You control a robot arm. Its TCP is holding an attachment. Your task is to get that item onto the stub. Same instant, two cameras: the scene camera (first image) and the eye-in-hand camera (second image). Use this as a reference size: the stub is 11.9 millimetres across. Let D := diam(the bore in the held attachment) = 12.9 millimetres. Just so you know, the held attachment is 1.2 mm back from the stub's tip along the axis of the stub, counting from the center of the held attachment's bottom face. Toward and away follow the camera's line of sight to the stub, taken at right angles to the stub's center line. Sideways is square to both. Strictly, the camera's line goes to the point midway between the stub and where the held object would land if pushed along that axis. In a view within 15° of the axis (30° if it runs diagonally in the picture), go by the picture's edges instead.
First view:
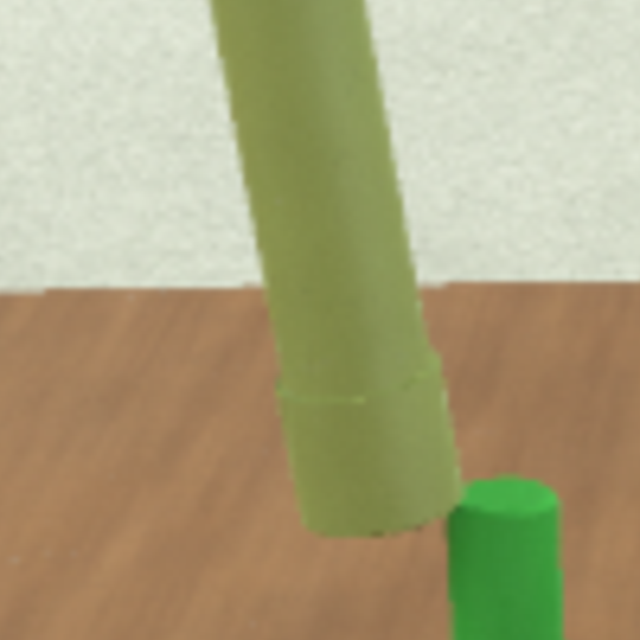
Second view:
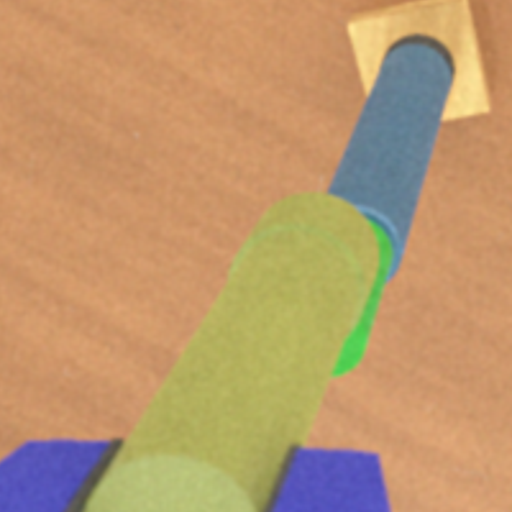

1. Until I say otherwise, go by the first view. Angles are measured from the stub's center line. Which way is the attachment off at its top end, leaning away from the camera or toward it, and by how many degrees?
Toward the camera, 2°

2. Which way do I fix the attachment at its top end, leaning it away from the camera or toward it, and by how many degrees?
Away from the camera, 2°

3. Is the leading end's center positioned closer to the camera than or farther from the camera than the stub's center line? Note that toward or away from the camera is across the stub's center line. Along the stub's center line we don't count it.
closer

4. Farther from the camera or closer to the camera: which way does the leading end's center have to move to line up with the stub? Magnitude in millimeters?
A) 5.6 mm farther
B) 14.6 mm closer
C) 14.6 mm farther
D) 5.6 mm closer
A
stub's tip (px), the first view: (501, 494)
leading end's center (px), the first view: (382, 507)
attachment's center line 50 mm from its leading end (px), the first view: (295, 42)
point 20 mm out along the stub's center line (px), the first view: (492, 310)
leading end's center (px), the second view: (314, 253)
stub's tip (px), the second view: (322, 341)
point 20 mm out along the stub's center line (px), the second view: (295, 416)
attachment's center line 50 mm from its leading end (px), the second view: (241, 400)
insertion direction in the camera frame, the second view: [0.05, -0.36, 0.93]
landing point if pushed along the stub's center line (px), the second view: (316, 250)
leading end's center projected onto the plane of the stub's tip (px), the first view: (383, 518)

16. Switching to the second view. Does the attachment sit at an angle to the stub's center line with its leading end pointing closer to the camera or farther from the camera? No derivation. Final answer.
farther

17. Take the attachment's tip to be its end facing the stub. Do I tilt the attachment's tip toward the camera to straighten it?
Yes.

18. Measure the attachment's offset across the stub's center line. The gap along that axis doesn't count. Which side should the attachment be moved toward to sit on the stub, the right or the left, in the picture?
right

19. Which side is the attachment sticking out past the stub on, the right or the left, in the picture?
left
